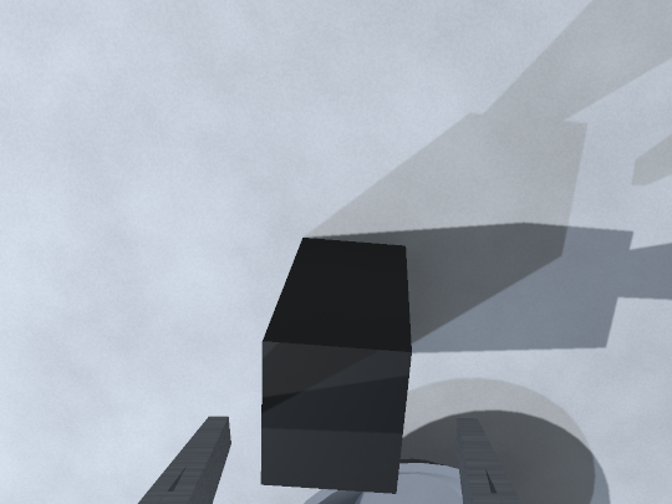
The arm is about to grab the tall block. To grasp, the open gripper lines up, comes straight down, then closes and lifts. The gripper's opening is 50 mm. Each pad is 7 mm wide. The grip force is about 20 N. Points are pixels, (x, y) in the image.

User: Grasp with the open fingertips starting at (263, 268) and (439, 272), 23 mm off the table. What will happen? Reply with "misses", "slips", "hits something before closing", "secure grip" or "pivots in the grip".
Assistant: secure grip
